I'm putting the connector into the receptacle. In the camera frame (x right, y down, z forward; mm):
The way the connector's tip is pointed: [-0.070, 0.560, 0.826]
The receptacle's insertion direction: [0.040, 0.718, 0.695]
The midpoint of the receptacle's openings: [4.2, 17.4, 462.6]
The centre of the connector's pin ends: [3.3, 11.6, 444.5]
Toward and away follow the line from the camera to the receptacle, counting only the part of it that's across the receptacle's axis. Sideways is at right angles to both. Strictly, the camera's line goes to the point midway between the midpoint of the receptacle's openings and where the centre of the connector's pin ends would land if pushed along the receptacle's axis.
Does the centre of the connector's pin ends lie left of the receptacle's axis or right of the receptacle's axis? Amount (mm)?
0.5 mm left
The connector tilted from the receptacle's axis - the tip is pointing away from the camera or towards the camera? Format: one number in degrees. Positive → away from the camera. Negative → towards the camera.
12
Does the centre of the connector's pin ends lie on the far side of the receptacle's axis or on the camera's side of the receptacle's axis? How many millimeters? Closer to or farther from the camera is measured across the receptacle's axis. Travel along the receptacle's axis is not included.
8.9 mm to the camera's side
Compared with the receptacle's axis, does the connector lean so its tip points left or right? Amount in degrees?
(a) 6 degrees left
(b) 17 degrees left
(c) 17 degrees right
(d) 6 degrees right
a
